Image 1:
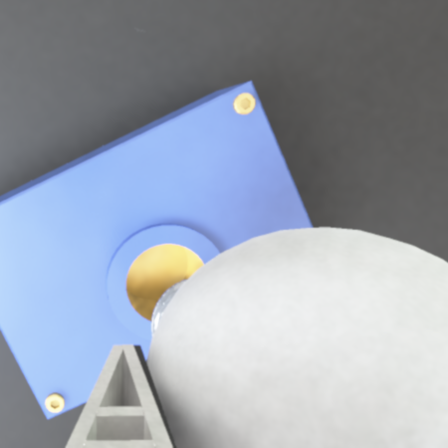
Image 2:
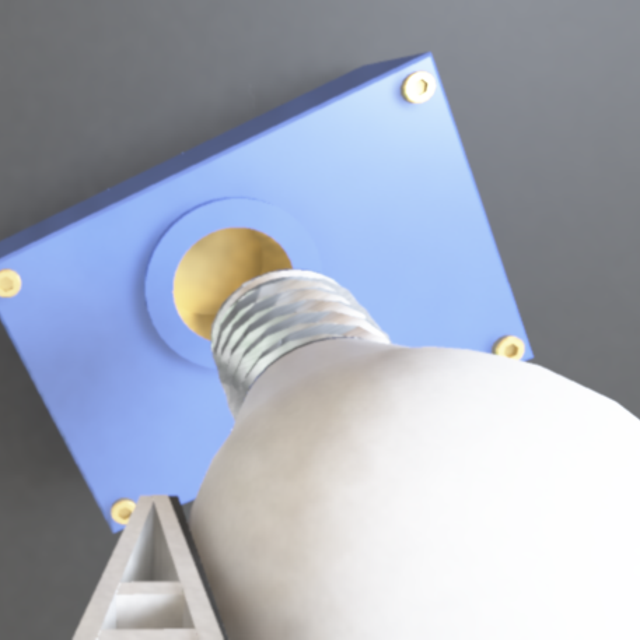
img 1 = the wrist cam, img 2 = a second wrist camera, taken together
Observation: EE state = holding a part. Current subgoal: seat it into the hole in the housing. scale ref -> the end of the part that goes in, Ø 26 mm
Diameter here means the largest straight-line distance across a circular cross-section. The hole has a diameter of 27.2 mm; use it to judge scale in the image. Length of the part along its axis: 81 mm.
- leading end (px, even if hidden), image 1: (199, 326)
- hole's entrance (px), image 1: (167, 284)
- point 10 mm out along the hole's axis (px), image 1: (174, 294)
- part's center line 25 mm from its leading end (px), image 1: (237, 350)
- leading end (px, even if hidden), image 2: (282, 333)
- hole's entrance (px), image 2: (233, 286)
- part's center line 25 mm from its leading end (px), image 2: (330, 415)
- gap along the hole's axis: 36 mm
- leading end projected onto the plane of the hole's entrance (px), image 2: (233, 286)
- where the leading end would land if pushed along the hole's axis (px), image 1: (167, 284)

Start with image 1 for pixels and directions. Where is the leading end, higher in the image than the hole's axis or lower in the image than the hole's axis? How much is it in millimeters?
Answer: 0 mm

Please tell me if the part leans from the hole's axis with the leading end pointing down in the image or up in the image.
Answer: down

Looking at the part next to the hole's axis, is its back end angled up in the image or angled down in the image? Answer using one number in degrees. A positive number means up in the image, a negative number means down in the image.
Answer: 11

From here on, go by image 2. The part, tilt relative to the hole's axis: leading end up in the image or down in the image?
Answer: up
